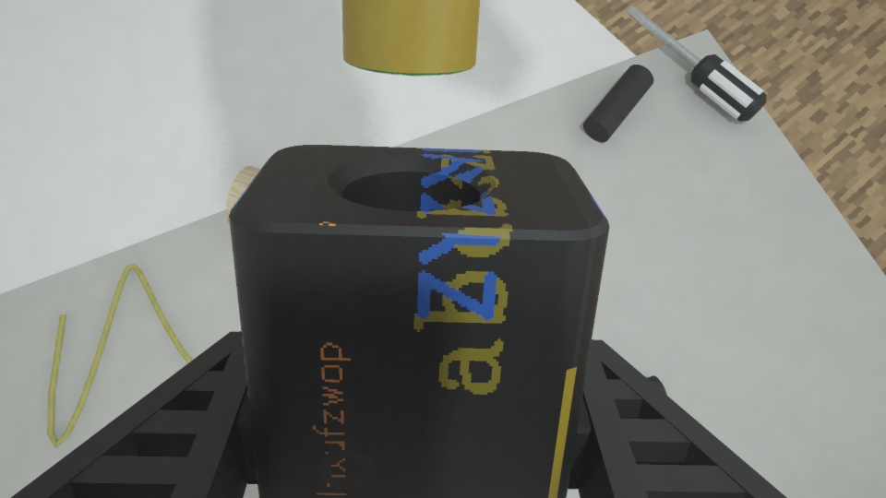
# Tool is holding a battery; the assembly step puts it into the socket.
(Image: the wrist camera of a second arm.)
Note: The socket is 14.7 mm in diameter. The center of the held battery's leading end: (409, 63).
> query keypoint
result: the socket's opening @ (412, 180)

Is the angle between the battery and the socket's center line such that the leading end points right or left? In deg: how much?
0°

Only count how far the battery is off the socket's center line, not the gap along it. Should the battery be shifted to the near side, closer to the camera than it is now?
Yes

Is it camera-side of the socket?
No.

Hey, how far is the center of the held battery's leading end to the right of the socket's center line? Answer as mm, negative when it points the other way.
0

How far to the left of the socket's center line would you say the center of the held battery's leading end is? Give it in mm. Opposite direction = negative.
0
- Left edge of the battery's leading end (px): (343, 60)
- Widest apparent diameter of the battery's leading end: 132 px
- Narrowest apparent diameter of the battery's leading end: 25 px
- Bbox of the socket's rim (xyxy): [342, 159, 481, 205]
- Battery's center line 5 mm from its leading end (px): (411, 14)
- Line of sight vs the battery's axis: 79°
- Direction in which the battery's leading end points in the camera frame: [-0.05, 0.90, 0.44]
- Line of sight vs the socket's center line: 71°

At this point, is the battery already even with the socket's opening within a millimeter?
No
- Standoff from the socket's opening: 11 mm
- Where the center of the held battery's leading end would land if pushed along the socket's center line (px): (408, 160)
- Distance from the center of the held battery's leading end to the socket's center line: 7 mm
